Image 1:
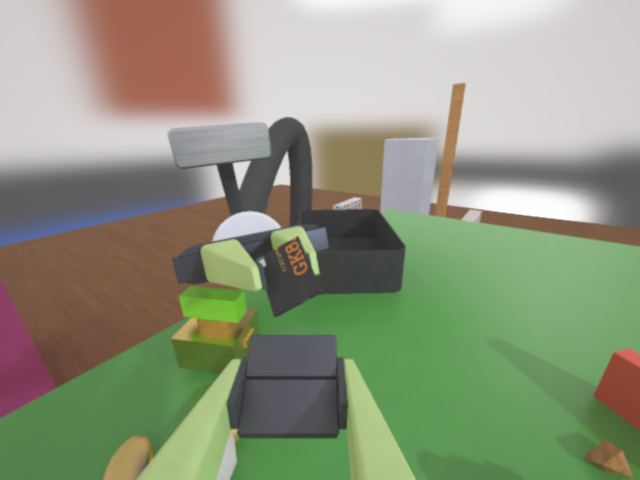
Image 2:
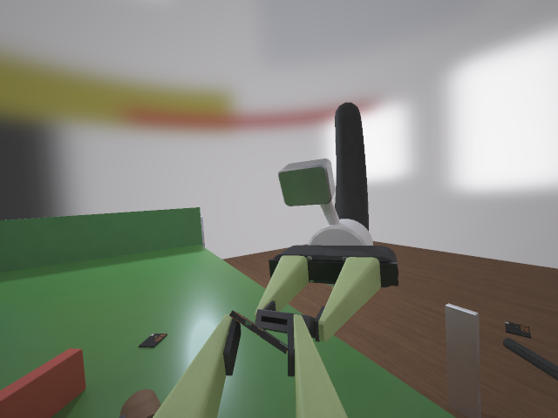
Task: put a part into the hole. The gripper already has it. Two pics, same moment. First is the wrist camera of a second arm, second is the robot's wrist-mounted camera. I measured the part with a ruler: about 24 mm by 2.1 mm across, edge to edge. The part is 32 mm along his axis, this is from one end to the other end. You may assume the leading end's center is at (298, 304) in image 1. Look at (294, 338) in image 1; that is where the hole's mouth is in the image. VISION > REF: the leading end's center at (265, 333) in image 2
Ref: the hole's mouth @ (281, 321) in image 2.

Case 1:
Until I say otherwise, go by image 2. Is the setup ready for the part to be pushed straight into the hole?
No. Swing the part's tail end 21° away from the camera, pivoting on its leading end. Roll it 22° counterclockwise, as seen from its tail end. Move the part 6.9 mm up in the image. Then push it straight in.
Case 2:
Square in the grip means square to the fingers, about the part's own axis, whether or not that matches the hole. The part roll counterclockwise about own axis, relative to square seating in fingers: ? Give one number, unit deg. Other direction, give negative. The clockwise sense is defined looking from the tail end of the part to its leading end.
-30
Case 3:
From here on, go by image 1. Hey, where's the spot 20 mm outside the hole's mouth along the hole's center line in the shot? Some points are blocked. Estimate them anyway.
(296, 290)
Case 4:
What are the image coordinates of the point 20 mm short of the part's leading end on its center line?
(284, 267)
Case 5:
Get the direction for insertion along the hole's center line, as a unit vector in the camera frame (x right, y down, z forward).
[0.00, 0.81, -0.58]
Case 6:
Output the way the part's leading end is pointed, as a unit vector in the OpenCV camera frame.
[0.36, 0.76, -0.54]
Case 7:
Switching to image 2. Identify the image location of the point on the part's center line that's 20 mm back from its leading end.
(261, 332)
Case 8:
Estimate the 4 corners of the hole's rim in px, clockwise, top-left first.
(261, 316), (302, 322), (302, 327), (260, 320)
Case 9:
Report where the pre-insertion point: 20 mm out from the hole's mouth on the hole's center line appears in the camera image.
(265, 316)
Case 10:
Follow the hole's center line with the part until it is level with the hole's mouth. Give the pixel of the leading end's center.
(278, 335)
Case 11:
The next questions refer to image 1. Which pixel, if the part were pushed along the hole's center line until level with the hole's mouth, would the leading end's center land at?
(296, 343)
